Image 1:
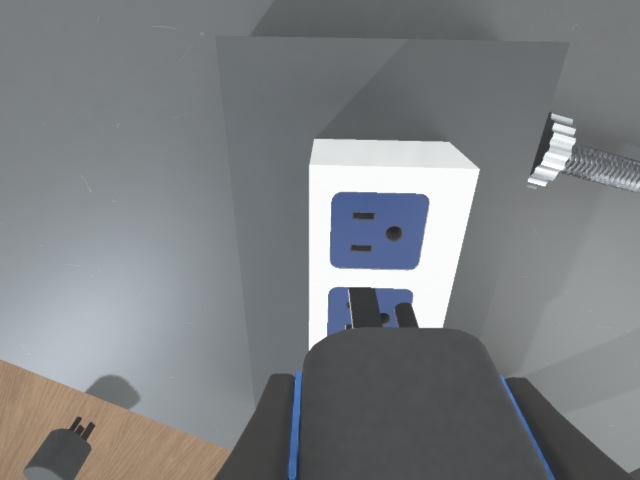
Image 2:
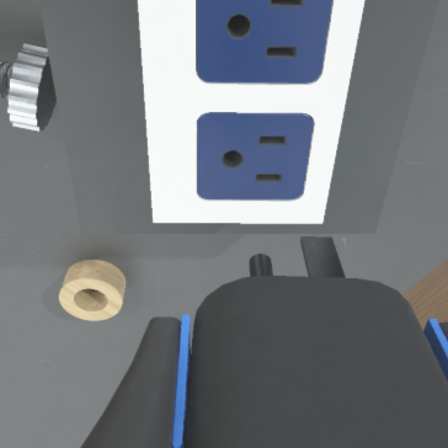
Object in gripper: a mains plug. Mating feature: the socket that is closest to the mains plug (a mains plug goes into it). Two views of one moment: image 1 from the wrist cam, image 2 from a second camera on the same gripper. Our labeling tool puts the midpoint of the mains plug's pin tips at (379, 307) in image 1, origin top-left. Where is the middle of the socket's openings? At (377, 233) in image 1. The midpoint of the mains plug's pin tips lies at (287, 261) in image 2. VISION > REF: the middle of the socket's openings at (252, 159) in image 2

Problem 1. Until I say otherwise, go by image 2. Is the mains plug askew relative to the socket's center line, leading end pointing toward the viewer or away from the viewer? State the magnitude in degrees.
4.9 degrees away
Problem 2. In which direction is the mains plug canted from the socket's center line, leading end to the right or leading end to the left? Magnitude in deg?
1.3 degrees right
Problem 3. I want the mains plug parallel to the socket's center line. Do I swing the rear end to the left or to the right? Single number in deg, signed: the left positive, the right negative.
-1.3
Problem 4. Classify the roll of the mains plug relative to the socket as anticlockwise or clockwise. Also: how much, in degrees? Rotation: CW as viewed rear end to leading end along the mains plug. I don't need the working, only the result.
0.0 degrees
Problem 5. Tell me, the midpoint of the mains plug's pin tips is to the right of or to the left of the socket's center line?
Right
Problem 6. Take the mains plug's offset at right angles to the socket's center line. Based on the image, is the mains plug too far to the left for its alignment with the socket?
No
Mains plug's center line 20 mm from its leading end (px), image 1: (393, 376)
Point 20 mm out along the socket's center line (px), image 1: (384, 264)
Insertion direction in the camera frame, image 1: [0.03, -0.48, 0.87]
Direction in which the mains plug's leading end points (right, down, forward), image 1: [-0.01, -0.55, 0.83]
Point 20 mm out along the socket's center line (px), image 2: (260, 202)
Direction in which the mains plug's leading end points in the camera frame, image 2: [0.03, -0.46, 0.89]
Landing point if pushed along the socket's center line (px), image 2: (265, 159)
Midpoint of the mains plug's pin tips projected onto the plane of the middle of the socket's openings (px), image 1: (366, 233)
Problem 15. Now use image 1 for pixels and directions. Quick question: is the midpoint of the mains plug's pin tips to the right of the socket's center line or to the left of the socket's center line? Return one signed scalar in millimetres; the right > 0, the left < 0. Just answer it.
-3.6
